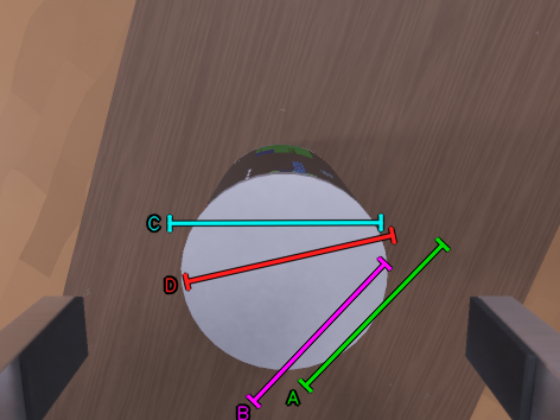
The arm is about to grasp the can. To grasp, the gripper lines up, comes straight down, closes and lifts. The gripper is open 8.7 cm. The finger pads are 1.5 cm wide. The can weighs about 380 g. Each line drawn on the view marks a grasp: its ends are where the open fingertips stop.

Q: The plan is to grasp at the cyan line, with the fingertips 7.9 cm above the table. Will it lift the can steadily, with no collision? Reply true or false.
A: true
